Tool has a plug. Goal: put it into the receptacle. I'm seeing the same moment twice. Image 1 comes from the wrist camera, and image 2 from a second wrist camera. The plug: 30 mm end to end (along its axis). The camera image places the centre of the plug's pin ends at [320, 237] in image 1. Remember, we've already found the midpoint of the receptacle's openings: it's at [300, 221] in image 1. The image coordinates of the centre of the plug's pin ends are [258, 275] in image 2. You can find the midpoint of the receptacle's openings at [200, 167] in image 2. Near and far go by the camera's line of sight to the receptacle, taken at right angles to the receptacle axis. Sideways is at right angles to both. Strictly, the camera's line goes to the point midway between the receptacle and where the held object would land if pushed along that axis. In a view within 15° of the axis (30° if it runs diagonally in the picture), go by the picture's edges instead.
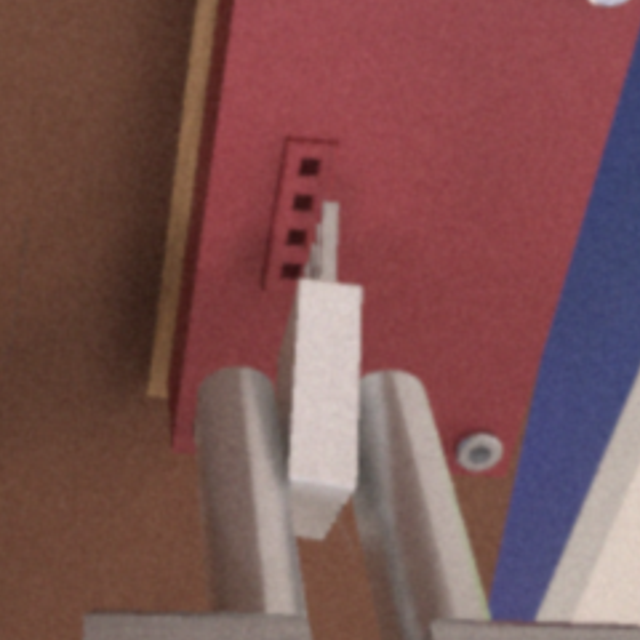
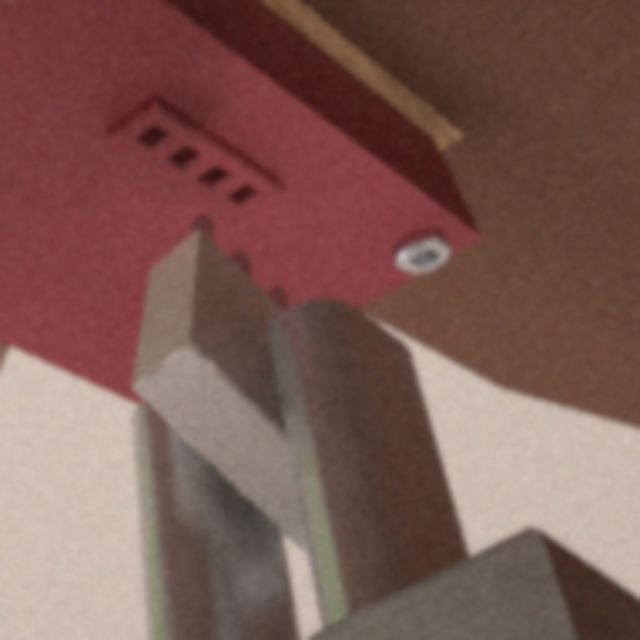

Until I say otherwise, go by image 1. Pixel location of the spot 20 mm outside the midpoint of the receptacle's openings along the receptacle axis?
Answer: [329, 315]

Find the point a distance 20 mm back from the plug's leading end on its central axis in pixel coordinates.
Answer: [312, 407]

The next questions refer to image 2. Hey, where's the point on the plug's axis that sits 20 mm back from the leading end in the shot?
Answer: [258, 386]

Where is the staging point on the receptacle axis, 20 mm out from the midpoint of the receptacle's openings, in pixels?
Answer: [252, 338]

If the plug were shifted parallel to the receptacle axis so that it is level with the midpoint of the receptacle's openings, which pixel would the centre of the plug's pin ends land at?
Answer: [228, 184]

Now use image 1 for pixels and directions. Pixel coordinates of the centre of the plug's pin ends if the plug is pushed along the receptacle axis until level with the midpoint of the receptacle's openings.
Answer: [304, 189]

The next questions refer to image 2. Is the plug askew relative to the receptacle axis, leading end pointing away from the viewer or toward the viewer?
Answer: Away

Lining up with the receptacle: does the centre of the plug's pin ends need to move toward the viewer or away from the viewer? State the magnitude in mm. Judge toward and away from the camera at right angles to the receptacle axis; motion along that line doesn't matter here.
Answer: 4.0 mm toward

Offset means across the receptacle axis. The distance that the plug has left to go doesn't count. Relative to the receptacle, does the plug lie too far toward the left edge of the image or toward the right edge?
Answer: It lies too far toward the right edge.

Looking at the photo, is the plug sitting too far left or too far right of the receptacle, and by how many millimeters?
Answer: Too far right, 2.3 mm

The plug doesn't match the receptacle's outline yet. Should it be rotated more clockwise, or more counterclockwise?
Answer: It should be rotated more clockwise.

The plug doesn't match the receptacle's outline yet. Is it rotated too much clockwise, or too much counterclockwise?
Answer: It's rotated too much counterclockwise.

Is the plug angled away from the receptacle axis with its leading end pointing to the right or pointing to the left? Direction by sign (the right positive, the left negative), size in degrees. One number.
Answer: +8

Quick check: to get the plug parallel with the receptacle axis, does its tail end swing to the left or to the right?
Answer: Right

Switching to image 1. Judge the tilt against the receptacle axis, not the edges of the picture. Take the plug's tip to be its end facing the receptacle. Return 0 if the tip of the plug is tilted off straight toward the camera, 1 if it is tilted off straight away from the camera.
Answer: 0

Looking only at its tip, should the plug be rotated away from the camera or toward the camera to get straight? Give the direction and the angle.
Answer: Away from the camera, 28°

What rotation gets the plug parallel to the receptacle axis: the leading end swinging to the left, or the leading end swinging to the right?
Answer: Left

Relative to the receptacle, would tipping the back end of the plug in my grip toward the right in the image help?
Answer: Yes
